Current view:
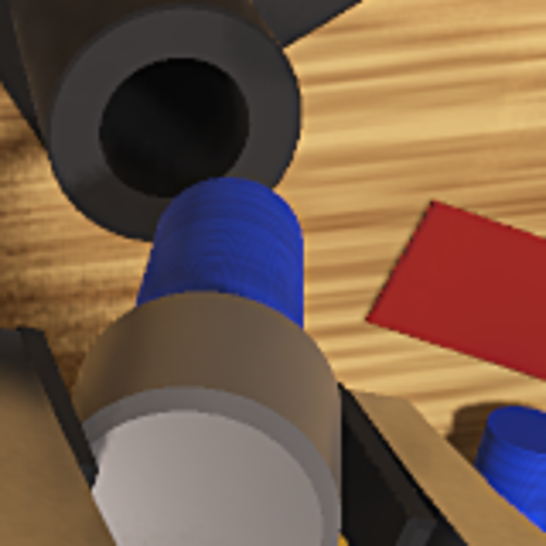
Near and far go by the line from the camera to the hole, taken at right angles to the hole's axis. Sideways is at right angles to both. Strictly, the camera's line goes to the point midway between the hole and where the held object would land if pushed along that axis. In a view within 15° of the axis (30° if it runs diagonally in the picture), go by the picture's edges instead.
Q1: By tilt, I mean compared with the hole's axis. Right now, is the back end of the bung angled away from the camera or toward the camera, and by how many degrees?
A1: Toward the camera, 7 degrees
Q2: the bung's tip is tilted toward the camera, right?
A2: no
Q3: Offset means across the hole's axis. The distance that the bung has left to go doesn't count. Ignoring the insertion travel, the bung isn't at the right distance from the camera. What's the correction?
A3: Bring it closer to the camera.
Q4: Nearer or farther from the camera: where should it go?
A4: nearer
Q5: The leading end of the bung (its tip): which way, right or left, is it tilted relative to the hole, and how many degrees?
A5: Right, 12°
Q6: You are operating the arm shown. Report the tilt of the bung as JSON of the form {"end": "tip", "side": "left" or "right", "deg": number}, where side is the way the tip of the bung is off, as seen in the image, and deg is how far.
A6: {"end": "tip", "side": "right", "deg": 12}
